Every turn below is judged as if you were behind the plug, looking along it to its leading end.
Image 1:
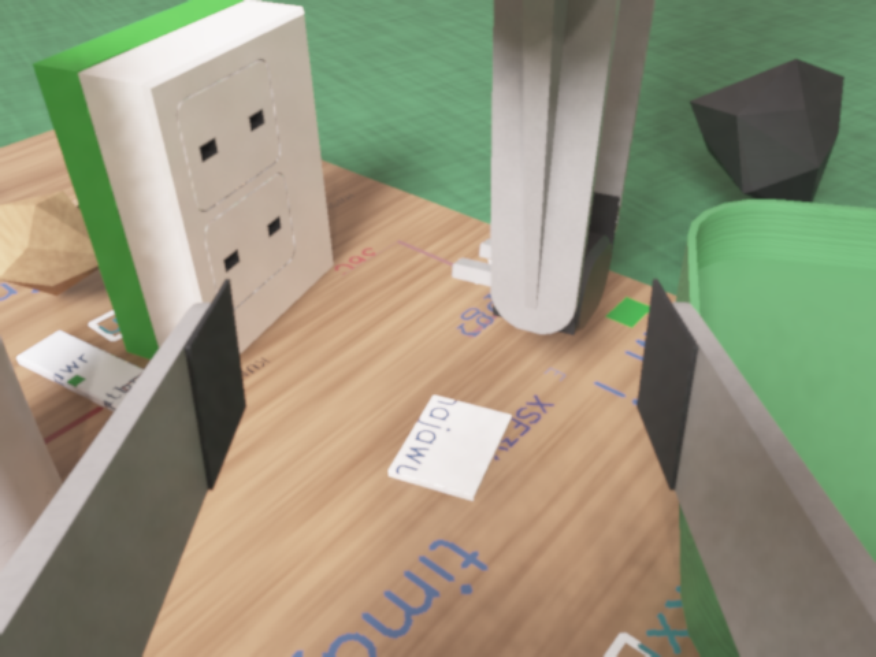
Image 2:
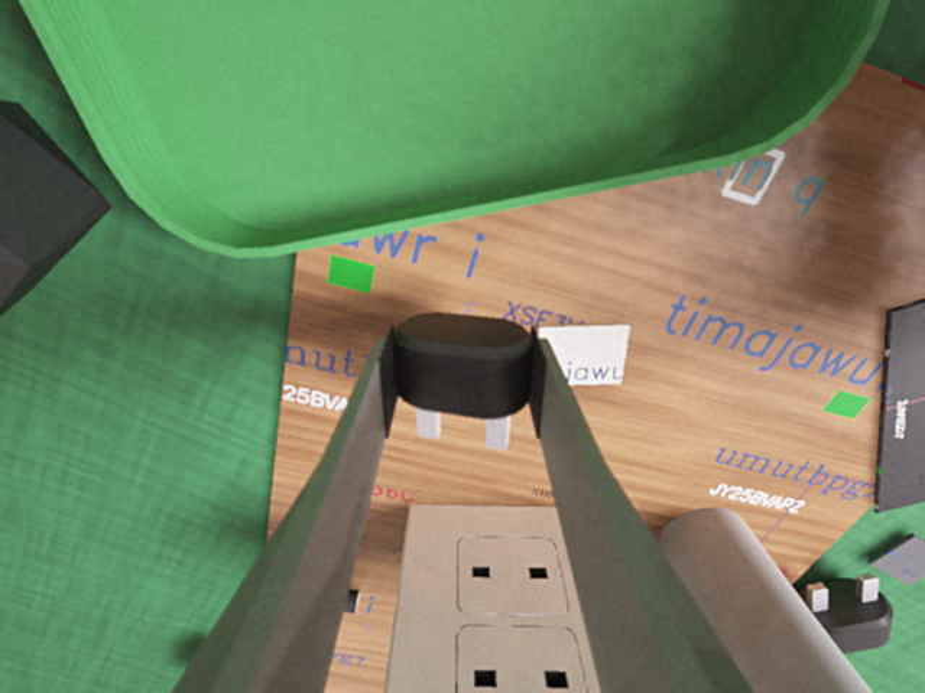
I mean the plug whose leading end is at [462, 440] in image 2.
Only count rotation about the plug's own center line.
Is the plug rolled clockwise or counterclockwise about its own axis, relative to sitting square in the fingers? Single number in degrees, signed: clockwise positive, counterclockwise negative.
+14

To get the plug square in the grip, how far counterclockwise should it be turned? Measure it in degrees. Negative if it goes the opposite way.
+14

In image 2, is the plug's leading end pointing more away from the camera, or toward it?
away
